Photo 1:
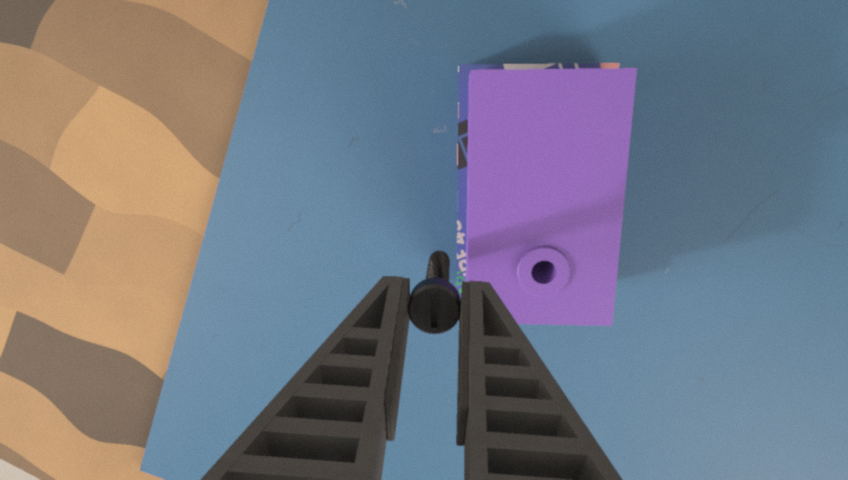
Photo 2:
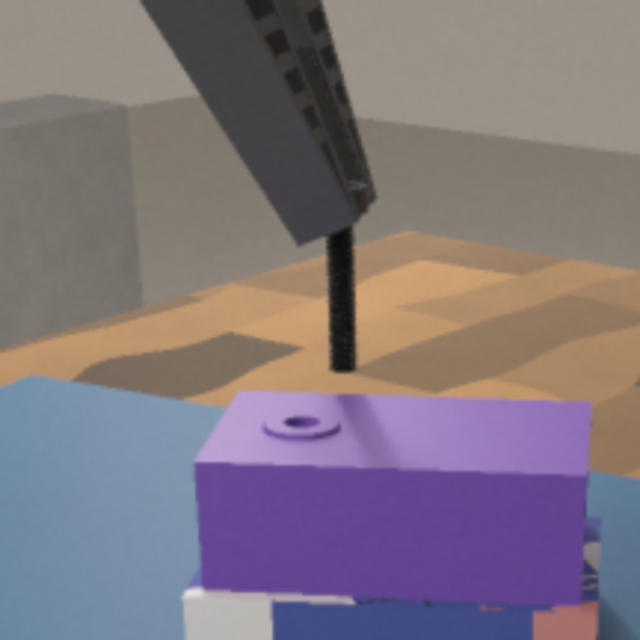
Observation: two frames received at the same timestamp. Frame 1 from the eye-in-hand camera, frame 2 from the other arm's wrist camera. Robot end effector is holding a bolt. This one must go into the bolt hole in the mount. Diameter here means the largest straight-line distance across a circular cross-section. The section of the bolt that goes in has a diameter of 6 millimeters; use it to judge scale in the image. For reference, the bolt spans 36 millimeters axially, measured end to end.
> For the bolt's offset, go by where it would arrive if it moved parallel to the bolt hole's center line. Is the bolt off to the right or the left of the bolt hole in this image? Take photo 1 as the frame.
The left
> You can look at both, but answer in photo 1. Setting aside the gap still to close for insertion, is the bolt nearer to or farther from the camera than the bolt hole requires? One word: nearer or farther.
nearer
